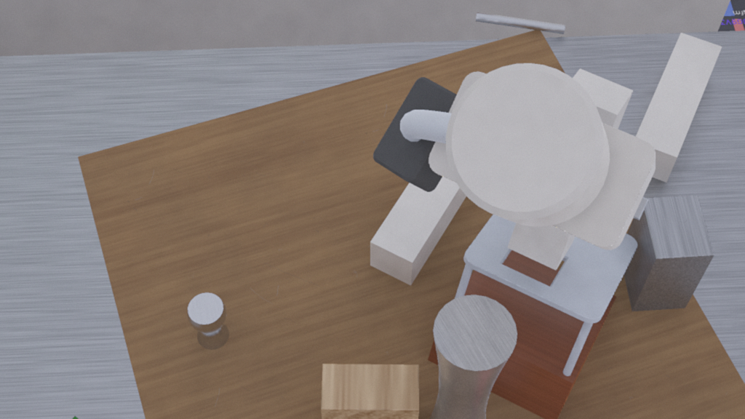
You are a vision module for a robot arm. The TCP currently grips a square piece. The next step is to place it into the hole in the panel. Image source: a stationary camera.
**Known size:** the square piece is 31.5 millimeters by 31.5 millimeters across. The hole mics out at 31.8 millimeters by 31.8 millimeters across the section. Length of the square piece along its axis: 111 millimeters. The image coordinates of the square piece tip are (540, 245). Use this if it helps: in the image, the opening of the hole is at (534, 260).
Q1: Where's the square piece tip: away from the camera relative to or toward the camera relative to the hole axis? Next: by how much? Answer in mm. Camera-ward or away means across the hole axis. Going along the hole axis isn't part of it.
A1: 0.0 mm

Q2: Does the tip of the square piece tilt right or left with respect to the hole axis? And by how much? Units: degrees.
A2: 0.2° left

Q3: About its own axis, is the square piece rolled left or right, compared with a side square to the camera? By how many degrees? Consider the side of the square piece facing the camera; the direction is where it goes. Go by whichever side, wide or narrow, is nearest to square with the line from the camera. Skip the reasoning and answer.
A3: 7.3° left

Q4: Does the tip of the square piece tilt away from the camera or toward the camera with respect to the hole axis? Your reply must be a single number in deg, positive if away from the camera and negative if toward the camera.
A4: 0.0
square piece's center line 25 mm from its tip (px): (552, 213)
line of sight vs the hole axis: 52.1°
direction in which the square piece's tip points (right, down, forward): [-0.18, 0.77, 0.61]
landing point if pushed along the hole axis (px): (534, 260)
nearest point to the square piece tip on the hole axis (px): (540, 245)
